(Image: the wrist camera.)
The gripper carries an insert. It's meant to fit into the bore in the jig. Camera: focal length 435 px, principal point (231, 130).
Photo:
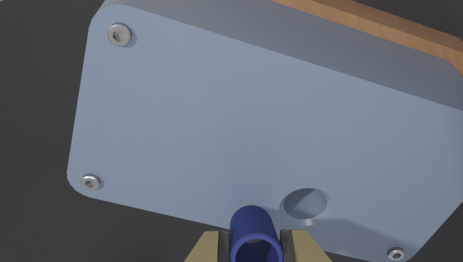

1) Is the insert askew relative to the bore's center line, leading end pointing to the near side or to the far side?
Far side
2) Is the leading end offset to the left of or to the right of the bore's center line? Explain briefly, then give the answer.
Leading end at (251, 226), bore at (306, 207)
Gap along the axis ≈ 2.8 mm
Pushed straight in, it lands at (250, 217)
Its miss has a component of 56.0 px left
Scale that way ≈ 4.17 px/mm
Offset = 56.0 / 4.17 = 13.4 mm
=> Left
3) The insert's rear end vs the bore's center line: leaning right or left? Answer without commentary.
Right
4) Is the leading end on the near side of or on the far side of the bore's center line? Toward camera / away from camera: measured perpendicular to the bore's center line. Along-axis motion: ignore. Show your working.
Leading end at (251, 226), bore at (306, 207)
Gap along the axis ≈ 2.8 mm
Pushed straight in, it lands at (250, 217)
Its miss has a component of 4.3 px to the far side
Scale that way ≈ 2.92 px/mm
Offset = 4.3 / 2.92 = 1.5 mm
=> Far side
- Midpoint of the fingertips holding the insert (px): (254, 237)
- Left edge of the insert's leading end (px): (229, 229)
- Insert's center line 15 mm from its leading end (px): (254, 247)
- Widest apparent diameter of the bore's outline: 44 px
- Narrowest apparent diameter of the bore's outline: 31 px
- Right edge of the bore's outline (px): (328, 205)
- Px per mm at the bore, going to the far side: 3.0
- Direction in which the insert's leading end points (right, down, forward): [0.00, -0.07, 1.00]
